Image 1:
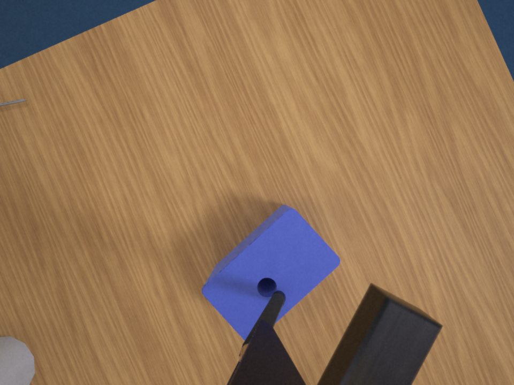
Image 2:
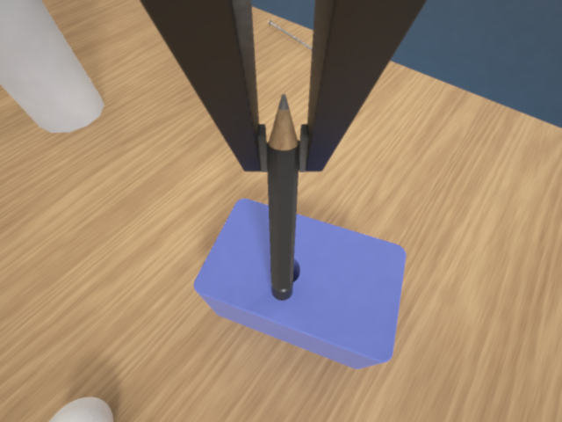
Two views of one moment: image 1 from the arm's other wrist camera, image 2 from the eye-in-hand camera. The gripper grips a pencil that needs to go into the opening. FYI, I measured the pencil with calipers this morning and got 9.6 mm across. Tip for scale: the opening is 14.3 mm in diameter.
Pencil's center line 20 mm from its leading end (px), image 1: x=274, y=306
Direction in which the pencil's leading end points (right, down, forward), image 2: [-0.01, 0.74, 0.67]
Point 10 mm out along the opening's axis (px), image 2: x=285, y=262
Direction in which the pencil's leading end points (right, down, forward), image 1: [0.24, 0.14, 0.96]
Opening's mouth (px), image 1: x=267, y=287
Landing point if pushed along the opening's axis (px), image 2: x=282, y=292
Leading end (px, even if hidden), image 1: x=279, y=297
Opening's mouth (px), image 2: x=285, y=269
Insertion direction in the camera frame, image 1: [0.01, 0.01, 1.00]
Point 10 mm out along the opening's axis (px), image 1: x=267, y=293
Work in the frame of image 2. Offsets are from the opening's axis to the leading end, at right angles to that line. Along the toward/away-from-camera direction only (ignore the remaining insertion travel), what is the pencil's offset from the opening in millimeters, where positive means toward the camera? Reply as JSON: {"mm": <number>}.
{"mm": 10.8}
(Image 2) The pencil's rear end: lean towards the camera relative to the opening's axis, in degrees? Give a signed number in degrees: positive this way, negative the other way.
-16
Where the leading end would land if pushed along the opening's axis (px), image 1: x=279, y=296
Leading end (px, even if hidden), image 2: x=282, y=292
